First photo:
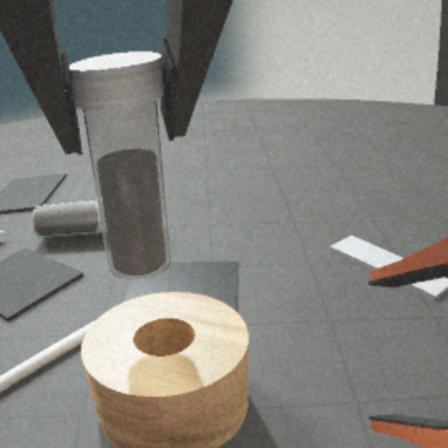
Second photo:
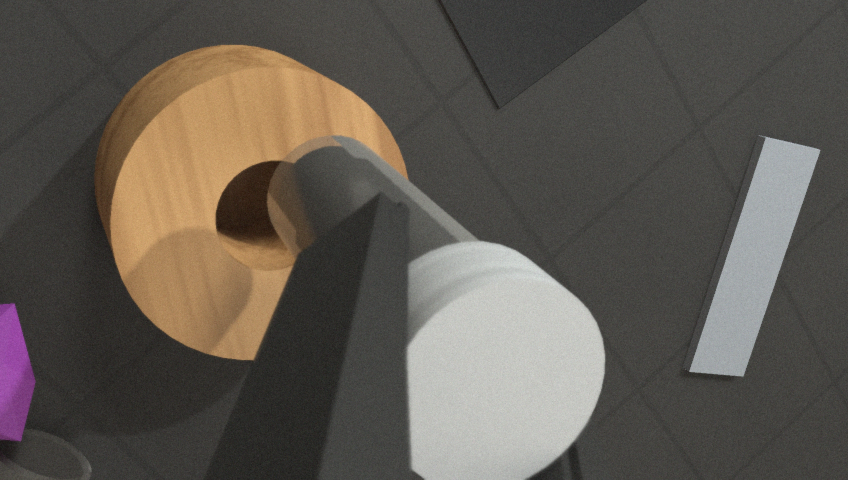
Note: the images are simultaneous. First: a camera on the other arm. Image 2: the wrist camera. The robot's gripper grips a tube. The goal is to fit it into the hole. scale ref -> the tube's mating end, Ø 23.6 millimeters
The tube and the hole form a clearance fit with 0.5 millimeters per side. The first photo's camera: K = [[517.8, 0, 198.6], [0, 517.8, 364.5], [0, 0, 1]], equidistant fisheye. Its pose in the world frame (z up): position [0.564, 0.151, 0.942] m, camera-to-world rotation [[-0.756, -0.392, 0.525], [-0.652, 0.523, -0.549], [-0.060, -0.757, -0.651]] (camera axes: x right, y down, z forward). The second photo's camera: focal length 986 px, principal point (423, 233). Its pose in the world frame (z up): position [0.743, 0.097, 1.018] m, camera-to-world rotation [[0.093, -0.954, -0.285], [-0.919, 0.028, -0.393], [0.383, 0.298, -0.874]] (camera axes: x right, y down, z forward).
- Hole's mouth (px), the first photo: (164, 336)
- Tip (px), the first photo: (139, 264)
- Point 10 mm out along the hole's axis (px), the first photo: (161, 315)
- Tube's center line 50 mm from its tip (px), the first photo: (123, 137)
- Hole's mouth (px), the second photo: (273, 216)
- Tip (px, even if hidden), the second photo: (328, 195)
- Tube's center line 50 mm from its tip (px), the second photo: (422, 301)
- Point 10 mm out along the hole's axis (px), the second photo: (285, 230)
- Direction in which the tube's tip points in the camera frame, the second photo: [-0.35, -0.34, 0.87]
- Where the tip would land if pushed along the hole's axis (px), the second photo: (290, 161)
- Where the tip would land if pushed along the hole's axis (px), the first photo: (148, 321)
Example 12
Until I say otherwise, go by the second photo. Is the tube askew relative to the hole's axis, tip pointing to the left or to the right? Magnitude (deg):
Right, 2°
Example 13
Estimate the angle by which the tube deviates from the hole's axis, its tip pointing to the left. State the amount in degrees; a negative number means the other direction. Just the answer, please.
-2
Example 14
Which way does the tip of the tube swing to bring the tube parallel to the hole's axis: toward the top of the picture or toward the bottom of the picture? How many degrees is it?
Down, 2°
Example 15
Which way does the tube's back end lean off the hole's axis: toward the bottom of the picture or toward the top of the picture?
Down
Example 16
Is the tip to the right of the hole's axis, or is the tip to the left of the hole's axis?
Right
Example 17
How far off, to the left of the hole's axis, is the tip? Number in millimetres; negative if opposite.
-4.4
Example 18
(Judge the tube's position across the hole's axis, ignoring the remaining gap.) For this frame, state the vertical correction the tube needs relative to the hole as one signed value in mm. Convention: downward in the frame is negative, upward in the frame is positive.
-11.6 mm
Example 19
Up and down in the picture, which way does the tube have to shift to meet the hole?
Down
